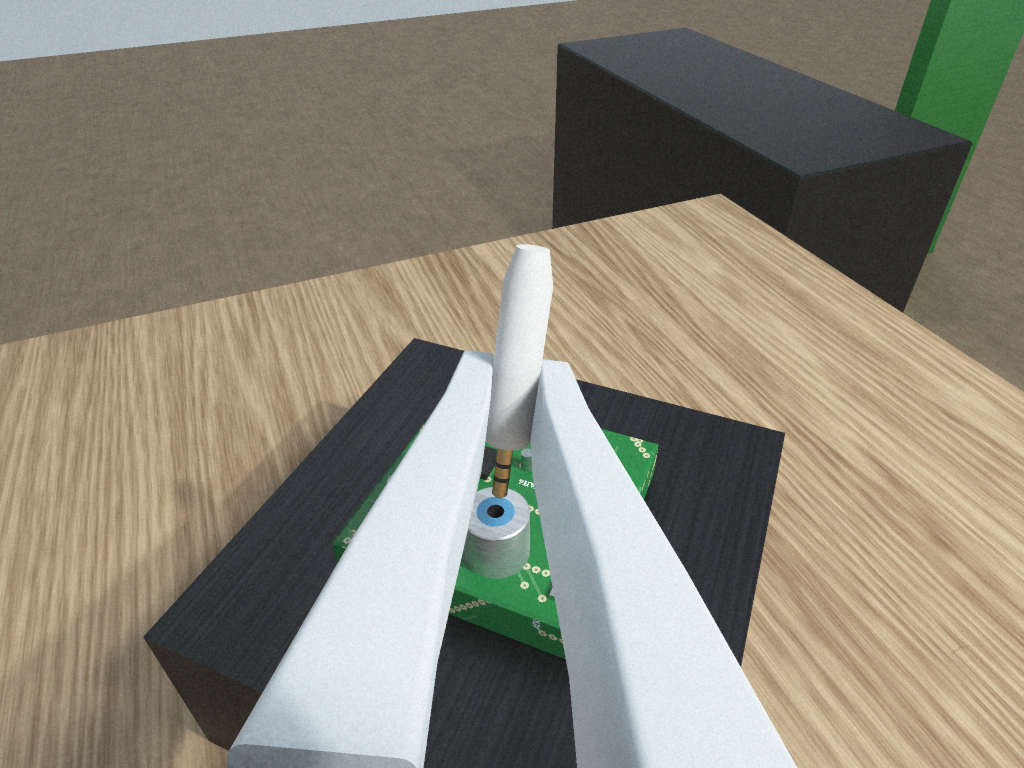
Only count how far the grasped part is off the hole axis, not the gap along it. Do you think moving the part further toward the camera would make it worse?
Yes
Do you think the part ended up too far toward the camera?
Yes
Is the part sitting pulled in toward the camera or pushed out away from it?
Pulled in toward the camera, 2.9 mm.
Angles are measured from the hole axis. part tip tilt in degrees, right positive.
-8
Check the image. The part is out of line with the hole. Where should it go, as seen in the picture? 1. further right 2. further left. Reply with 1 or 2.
2
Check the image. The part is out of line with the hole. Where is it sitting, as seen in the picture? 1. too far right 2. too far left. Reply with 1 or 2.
1
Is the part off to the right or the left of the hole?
It's off to the right.
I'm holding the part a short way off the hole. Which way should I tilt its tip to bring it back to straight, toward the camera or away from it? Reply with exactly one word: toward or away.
away
